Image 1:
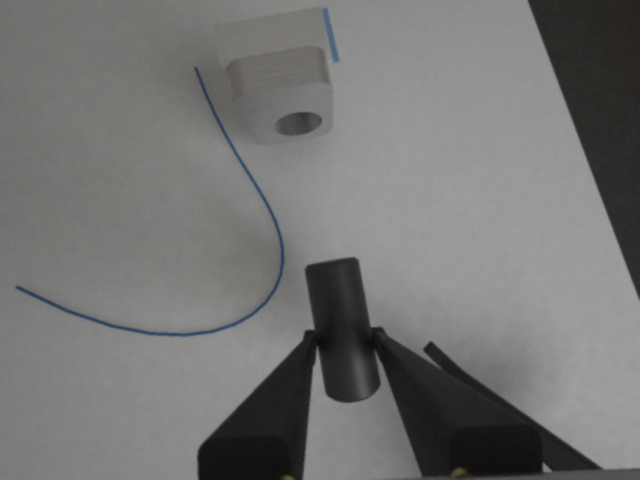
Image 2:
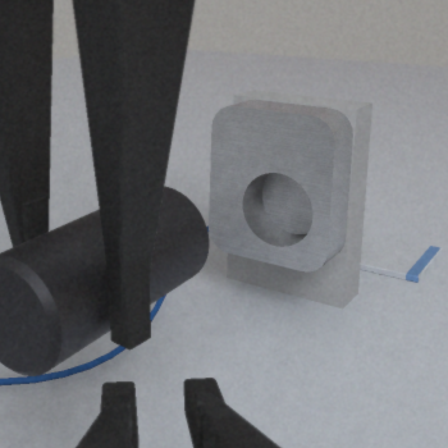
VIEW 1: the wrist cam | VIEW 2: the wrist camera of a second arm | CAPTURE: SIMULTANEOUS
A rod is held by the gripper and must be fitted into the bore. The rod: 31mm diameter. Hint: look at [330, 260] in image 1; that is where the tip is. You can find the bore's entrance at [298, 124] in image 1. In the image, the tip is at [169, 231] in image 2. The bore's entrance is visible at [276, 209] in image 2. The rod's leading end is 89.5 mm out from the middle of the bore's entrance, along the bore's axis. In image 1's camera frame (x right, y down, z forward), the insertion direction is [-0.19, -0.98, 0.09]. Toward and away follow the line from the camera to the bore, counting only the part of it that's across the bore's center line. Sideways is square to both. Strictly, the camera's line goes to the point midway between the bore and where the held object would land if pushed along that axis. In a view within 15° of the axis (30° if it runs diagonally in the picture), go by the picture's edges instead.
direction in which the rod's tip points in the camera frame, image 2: [0.60, -0.19, 0.78]
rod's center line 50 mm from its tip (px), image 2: [65, 288]
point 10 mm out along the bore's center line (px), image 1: [301, 139]
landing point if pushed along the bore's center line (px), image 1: [302, 110]
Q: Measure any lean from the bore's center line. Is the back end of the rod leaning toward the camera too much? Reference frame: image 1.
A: No
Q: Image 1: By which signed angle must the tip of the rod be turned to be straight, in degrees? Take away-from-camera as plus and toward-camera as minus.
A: +2°
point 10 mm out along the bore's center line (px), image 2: [266, 216]
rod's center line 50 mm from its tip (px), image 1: [346, 350]
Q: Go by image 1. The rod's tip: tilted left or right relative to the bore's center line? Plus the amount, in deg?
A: right, 1°
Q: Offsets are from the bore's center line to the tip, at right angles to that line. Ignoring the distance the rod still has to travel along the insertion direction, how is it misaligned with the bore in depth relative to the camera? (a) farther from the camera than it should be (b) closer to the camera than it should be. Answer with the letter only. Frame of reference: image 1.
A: b
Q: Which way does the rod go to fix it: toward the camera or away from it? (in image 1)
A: Away from the camera, 17 mm.
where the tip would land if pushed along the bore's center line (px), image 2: [288, 172]
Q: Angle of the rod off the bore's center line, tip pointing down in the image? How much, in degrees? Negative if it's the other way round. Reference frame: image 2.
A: -1
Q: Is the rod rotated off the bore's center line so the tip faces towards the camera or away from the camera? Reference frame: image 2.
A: towards
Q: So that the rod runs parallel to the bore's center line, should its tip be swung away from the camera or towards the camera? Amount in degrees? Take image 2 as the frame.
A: away, 2°
